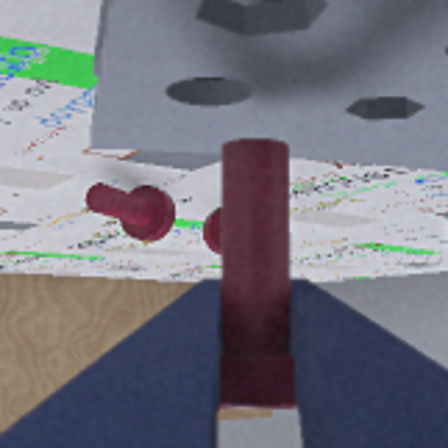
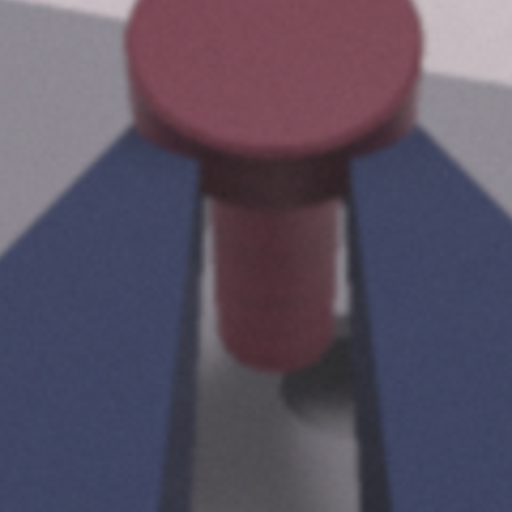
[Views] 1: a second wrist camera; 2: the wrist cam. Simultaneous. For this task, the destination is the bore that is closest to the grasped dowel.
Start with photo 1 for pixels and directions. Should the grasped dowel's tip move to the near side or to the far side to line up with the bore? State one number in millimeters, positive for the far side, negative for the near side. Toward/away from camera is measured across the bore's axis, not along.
-0.3
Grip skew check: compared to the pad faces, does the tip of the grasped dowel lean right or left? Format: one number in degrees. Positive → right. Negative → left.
0
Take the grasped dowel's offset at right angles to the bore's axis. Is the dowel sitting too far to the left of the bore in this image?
No
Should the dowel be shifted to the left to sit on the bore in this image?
Yes
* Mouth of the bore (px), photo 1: (209, 92)
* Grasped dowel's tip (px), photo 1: (255, 147)
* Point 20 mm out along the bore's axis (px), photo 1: (208, 222)
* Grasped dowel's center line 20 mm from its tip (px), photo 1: (255, 281)
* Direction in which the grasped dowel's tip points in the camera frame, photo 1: [0.00, -1.00, 0.03]
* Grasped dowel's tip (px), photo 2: (275, 322)
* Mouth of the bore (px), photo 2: (352, 374)
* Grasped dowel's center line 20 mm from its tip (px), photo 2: (274, 184)
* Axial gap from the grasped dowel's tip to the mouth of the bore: 8.5 mm
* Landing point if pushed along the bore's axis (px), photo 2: (275, 372)
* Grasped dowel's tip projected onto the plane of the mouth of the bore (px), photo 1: (254, 93)
